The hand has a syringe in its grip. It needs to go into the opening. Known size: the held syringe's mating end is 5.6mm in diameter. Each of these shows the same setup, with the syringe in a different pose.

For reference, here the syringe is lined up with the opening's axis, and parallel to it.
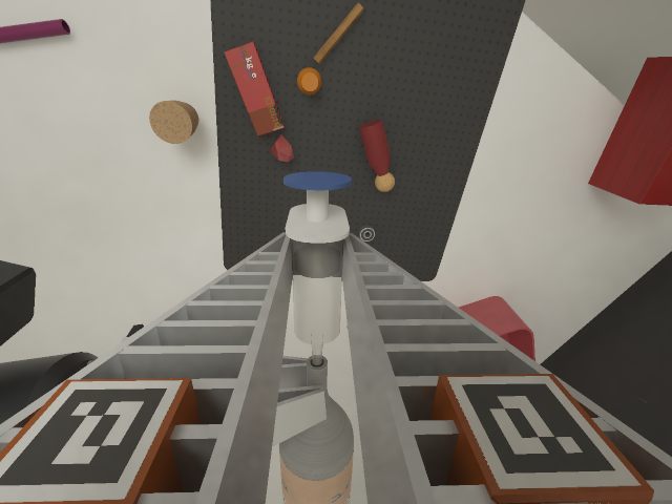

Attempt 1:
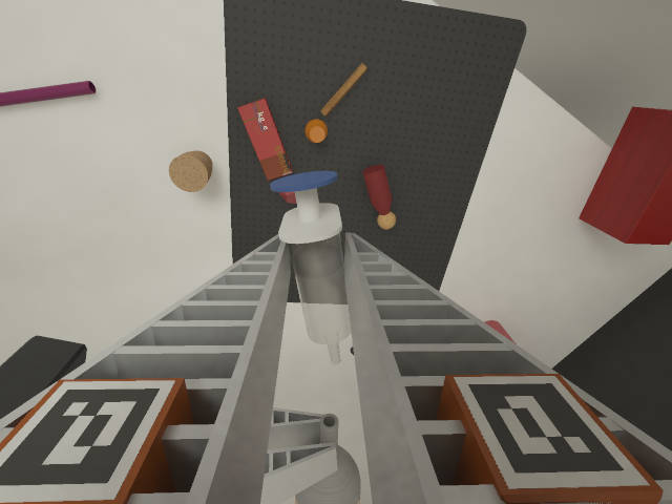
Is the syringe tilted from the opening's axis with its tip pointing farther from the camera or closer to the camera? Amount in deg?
0°

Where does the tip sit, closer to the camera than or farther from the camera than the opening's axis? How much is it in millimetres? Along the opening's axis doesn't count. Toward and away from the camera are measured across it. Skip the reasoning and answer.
4.2 mm closer

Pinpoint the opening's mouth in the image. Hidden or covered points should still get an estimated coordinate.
[329, 421]

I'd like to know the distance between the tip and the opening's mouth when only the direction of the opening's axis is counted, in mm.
45.0

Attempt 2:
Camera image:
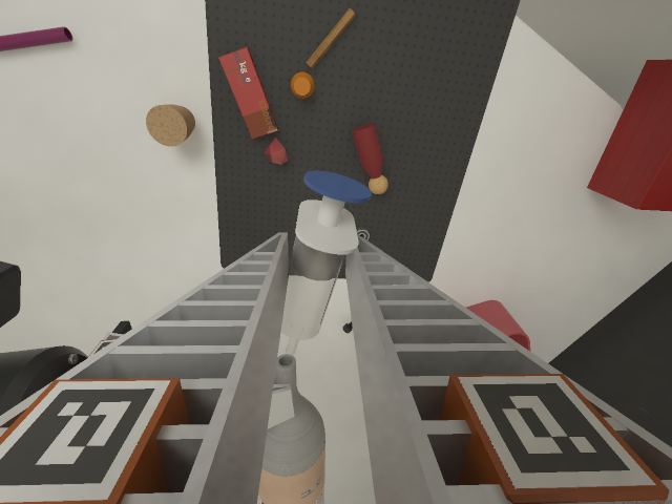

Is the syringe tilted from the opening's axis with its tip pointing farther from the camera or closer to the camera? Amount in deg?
7° farther

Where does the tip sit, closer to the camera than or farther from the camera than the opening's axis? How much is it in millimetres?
0.7 mm farther

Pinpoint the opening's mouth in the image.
[285, 361]

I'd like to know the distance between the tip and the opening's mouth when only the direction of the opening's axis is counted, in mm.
5.0

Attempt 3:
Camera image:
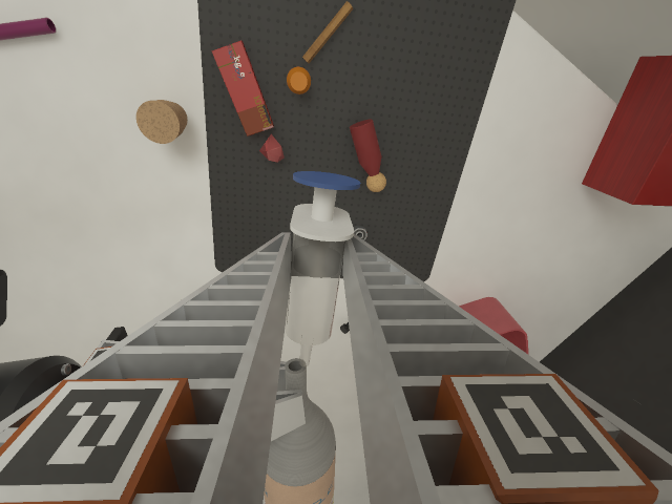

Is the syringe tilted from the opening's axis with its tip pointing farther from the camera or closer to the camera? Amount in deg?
1° closer

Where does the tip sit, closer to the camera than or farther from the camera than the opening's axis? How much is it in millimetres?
0.7 mm farther

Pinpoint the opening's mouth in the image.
[295, 365]

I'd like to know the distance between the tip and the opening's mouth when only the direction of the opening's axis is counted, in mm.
0.4
